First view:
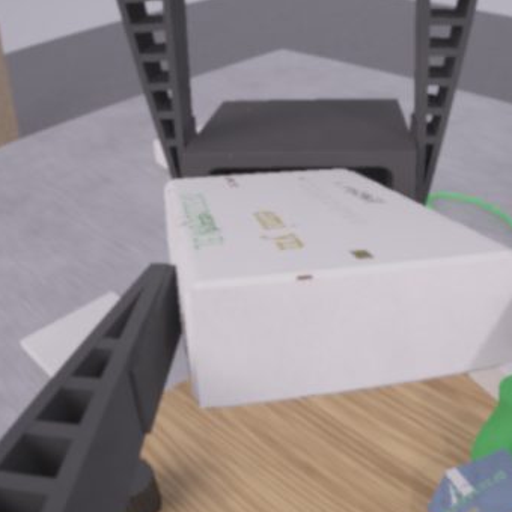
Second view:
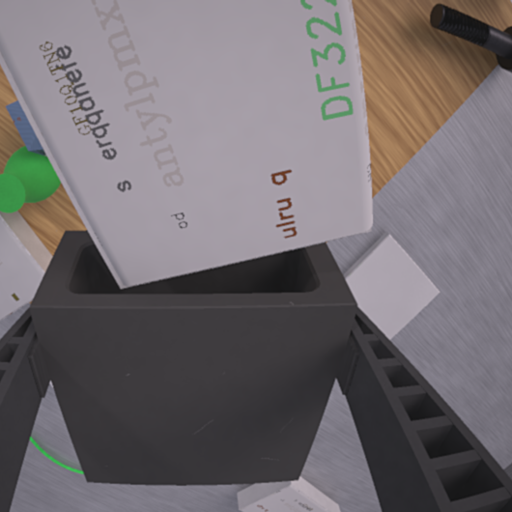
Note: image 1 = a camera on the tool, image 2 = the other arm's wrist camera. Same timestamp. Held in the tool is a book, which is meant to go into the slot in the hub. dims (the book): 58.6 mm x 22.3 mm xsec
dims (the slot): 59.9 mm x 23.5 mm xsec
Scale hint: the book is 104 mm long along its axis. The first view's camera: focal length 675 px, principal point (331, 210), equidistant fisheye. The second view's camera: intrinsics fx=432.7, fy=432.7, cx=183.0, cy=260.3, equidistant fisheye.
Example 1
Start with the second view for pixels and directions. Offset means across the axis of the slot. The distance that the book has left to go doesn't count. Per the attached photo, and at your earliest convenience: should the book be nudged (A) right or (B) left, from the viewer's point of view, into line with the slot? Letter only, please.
B
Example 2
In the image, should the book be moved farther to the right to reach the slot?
No
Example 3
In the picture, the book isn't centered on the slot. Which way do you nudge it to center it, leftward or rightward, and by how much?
Leftward, 11.5 mm
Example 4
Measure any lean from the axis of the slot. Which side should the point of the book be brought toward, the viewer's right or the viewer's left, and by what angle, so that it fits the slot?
The viewer's left, 16°
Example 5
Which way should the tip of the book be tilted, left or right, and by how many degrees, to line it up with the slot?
Left, 16 degrees
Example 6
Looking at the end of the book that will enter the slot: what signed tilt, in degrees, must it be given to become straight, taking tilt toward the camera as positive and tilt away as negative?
11°
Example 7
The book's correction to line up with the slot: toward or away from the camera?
Away
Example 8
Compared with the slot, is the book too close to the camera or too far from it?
Too close
